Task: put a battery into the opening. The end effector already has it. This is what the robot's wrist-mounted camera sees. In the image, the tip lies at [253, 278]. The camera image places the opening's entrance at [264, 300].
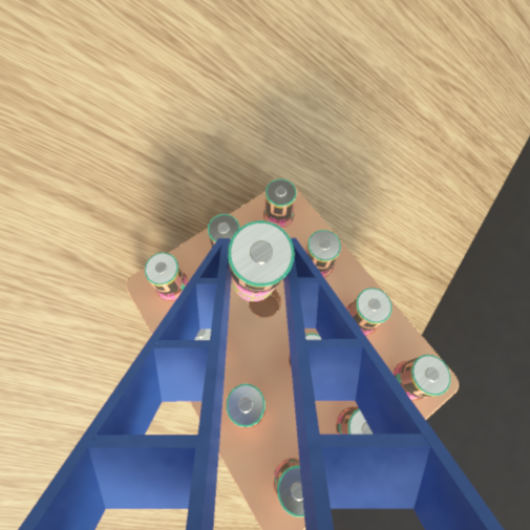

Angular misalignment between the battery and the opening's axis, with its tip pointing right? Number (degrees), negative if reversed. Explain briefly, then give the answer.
Tip at [253, 278]
50 mm back along its center line: [258, 260]
If it were straight, that would be at [252, 233]
The difference has a component of 6.5 px right
At about 3.21 px/mm, that's 6.5 / 3.21 = 2.0 mm
Its rear end leans asin(2.0 / 50) = 2° that way, so its tip points left
Answer: -2
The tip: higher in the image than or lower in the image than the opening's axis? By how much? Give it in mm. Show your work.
Tip at [253, 278], opening at [264, 300]
Gap along the axis ≈ 80.9 mm
Pushed straight in, it lands at [255, 318]
Its miss has a component of 18.1 px toward the bottom of the picture
Scale that way ≈ 1.73 px/mm
Offset = 18.1 / 1.73 = 10.5 mm
Answer: lower, 10.5 mm
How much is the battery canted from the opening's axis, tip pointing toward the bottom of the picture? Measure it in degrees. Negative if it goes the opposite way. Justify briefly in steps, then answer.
Tip at [253, 278]
50 mm back along its center line: [258, 260]
If it were straight, that would be at [252, 233]
The difference has a component of 26.6 px toward the bottom of the picture
At about 3.04 px/mm, that's 26.6 / 3.04 = 8.8 mm
Its rear end leans asin(8.8 / 50) = 10° that way, so its tip points toward the top of the picture
Answer: -10
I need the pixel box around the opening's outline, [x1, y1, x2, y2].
[248, 284, 280, 317]
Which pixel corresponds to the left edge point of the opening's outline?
[248, 300]
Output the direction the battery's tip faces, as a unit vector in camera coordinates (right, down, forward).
[-0.03, 0.31, 0.95]
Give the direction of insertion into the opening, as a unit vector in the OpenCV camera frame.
[0.01, 0.48, 0.88]
